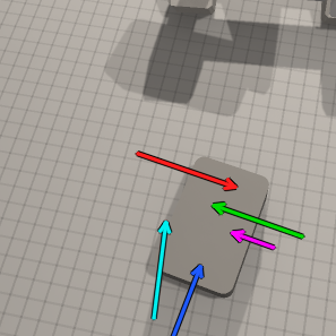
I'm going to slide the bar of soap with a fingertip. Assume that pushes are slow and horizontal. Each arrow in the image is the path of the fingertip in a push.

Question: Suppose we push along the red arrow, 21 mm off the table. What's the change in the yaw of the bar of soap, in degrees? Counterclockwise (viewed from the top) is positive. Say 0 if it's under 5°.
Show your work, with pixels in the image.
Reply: The push goes from [137, 153] to [235, 187].
In the image, it goes mostly right.
The center of mass is at [213, 226].
The push's line passes above the center of mass.
Pushing right, above the center of mass, turns it clockwise.
Answer: -33
